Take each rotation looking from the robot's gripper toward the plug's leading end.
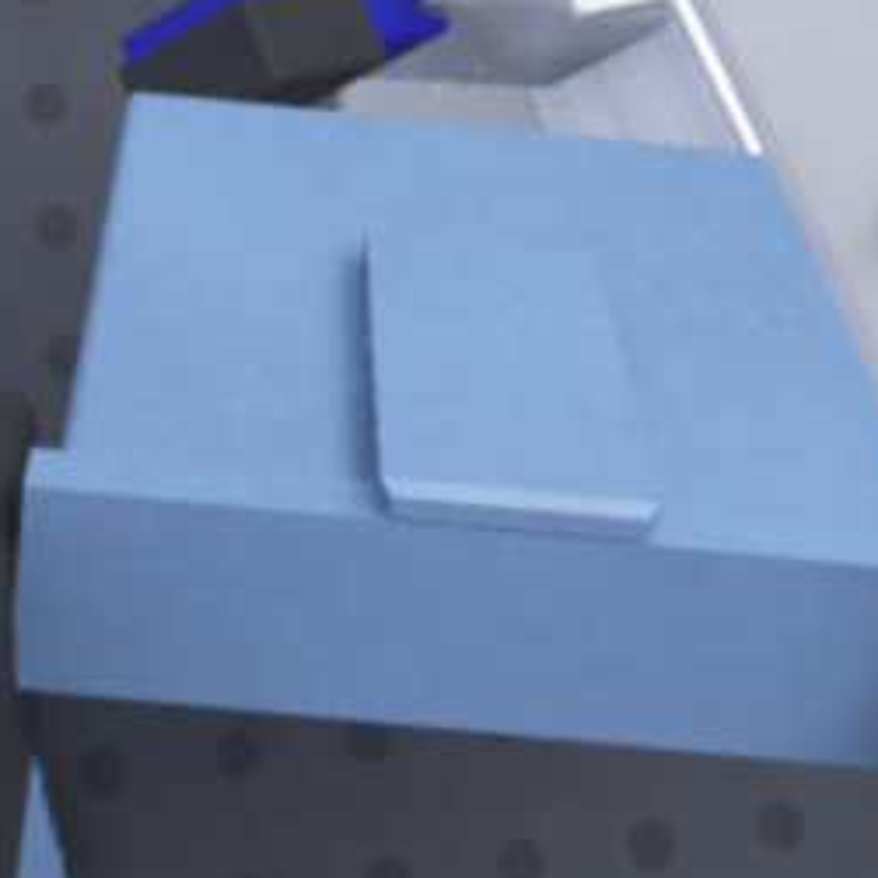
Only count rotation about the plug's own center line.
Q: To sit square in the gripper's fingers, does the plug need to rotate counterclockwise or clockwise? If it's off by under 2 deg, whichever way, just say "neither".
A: counterclockwise
